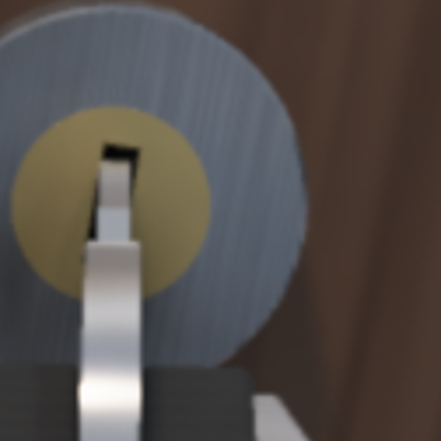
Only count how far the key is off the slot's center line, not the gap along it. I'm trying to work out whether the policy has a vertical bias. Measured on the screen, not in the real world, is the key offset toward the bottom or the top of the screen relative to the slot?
Top
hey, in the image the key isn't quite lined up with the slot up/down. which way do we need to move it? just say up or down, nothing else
down
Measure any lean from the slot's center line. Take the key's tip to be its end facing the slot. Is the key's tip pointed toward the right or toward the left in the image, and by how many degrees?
Toward the right, 4°
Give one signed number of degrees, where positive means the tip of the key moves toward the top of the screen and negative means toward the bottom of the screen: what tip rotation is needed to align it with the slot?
-23
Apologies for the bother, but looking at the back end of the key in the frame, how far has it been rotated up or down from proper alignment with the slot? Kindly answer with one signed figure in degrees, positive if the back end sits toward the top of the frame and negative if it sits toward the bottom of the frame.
-23°
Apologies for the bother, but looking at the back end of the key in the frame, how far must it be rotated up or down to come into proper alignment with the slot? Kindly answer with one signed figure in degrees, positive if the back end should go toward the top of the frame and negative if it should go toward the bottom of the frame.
+23°
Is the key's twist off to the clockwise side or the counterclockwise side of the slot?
counterclockwise
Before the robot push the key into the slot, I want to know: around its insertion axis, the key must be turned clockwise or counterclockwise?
Clockwise
